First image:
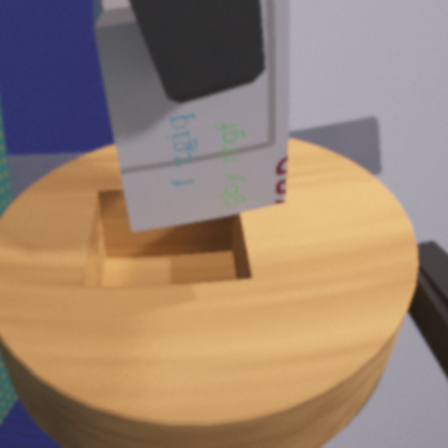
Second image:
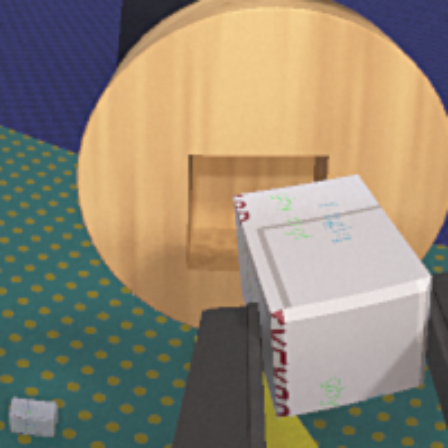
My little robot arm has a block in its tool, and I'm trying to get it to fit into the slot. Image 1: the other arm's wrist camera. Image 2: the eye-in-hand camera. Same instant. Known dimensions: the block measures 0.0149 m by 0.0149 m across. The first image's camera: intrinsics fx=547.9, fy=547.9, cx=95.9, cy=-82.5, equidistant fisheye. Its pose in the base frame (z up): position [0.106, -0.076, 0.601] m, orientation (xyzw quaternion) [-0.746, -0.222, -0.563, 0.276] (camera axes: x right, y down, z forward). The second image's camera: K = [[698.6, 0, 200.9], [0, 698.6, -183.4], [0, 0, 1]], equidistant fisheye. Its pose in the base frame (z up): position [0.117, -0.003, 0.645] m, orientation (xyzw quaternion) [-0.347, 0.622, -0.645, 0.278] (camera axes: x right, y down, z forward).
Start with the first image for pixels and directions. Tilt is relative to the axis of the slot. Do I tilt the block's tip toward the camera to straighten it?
Yes.

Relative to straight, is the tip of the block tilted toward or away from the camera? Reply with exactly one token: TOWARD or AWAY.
AWAY

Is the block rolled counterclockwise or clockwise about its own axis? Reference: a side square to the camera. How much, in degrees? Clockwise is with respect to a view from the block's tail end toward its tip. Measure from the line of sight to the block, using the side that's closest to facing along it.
7° counterclockwise

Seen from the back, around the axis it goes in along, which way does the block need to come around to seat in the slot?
Clockwise

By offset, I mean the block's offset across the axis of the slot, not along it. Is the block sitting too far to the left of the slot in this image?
No

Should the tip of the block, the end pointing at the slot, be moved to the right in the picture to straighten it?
No

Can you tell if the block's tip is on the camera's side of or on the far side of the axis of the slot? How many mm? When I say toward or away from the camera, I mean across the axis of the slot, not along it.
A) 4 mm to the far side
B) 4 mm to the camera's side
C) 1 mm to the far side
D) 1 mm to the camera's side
B
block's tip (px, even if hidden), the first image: (197, 175)
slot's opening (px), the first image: (166, 231)
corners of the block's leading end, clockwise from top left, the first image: (131, 147), (242, 127), (273, 204), (141, 229)
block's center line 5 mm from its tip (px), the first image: (194, 140)
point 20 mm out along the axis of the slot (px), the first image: (158, 92)
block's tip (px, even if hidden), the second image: (297, 233)
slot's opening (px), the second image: (256, 216)
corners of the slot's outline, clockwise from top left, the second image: (188, 154), (328, 155), (319, 270), (186, 269)
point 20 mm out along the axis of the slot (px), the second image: (263, 293)
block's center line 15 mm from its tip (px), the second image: (329, 303)
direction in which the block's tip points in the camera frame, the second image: [-0.10, 0.04, 0.99]
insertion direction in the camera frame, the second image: [0.03, 0.09, 1.00]
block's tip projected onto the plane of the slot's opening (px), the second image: (289, 192)
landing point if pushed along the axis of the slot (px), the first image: (198, 253)

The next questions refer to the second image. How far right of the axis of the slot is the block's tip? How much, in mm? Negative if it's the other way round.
5

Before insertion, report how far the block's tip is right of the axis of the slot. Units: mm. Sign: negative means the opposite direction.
5
